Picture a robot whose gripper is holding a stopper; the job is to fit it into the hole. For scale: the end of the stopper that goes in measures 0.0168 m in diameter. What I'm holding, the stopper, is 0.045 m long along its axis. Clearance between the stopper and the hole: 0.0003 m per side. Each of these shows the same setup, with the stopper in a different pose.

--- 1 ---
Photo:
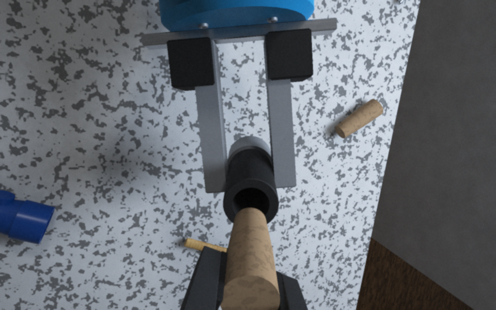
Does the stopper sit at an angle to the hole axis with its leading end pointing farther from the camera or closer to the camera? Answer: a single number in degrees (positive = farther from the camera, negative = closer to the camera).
0
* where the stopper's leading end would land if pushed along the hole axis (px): (249, 208)

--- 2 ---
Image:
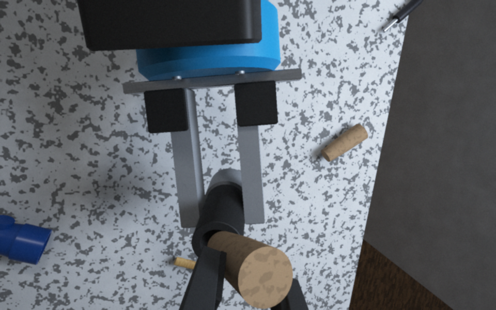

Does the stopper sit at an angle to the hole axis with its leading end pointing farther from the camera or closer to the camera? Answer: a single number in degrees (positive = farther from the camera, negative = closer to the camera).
+27
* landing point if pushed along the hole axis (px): (227, 222)

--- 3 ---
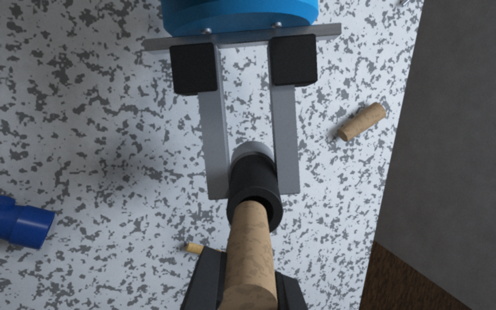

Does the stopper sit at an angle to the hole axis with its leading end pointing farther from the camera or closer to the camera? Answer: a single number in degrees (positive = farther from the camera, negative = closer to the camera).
-7
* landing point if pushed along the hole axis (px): (250, 204)

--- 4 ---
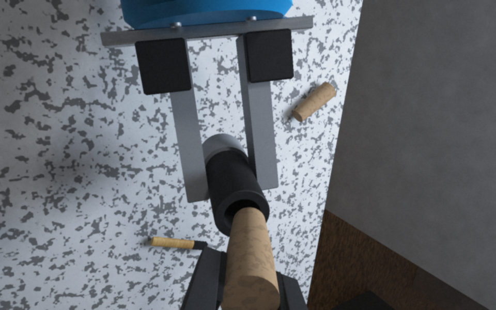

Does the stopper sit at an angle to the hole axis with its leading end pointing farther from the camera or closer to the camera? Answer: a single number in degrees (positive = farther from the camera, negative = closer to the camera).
+9
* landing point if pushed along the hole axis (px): (245, 210)

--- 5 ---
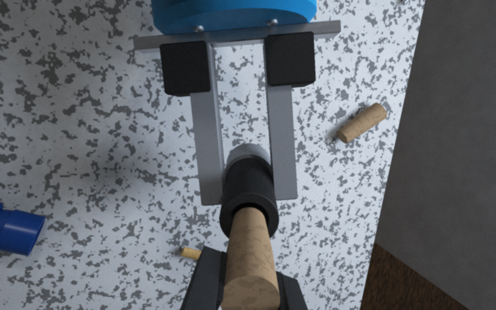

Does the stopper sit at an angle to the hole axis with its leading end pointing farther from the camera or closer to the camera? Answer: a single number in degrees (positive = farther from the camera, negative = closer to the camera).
0
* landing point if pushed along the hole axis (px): (249, 220)

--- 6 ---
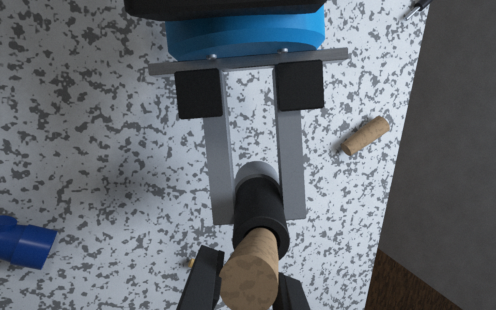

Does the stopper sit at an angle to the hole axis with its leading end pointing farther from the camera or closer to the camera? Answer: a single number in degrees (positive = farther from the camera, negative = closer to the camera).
+19
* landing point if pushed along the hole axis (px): (260, 238)

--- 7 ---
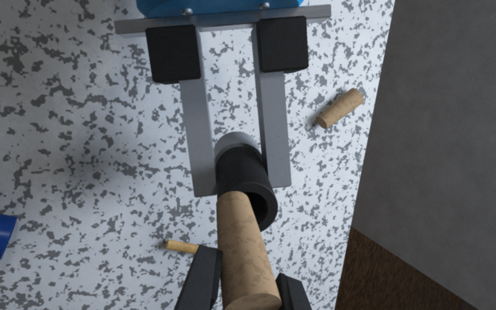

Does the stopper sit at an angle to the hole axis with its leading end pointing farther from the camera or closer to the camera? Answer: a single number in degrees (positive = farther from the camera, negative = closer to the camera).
-16
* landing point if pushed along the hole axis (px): (232, 201)

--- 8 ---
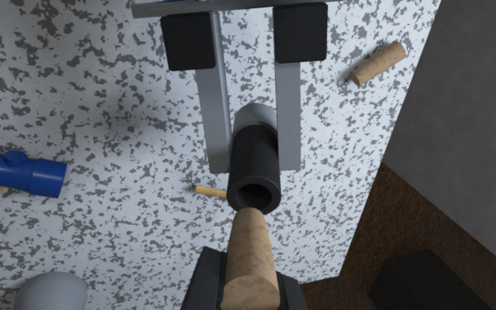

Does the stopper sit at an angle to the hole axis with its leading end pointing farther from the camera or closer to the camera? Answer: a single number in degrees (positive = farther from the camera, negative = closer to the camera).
+17
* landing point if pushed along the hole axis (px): (250, 196)
